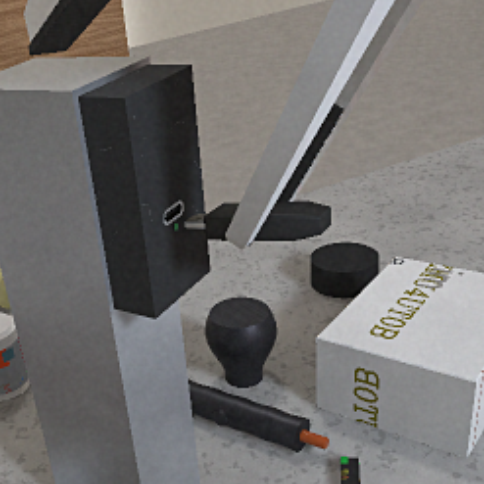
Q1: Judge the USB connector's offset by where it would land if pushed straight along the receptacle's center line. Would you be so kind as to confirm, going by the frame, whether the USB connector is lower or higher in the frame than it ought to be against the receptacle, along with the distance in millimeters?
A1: Lower, 1.7 mm
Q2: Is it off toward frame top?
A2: No
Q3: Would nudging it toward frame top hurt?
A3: No
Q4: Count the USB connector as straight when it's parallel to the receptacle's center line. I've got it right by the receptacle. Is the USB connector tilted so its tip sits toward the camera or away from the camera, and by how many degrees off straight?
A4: Tip toward the camera, 4.9°
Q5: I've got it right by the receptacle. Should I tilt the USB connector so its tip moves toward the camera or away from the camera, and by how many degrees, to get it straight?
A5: Tip away from the camera, 4.9°
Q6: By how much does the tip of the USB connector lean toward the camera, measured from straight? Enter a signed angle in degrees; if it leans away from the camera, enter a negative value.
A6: 4.9°
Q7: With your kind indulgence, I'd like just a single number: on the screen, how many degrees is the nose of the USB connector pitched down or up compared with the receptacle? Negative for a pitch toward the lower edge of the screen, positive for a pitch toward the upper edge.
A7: -7.9°
